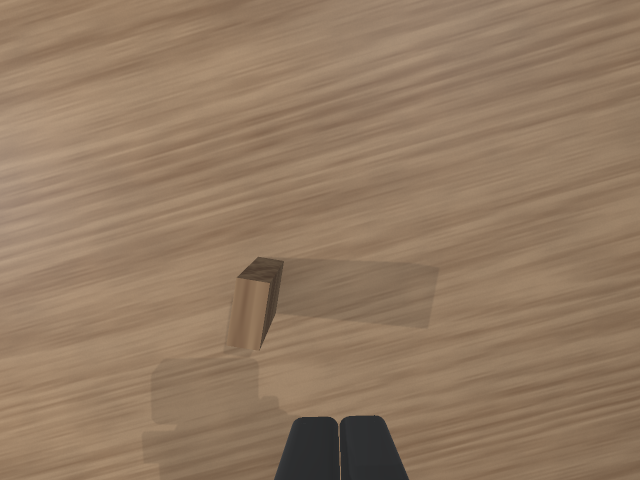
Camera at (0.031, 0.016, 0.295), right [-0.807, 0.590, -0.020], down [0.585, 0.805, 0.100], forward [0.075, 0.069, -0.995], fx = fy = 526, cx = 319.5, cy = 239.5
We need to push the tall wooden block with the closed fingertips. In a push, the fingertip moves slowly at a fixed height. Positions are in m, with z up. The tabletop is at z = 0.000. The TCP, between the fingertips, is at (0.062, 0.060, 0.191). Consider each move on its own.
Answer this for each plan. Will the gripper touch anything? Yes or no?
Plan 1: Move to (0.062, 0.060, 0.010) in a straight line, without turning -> Yes
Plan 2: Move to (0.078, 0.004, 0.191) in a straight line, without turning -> No
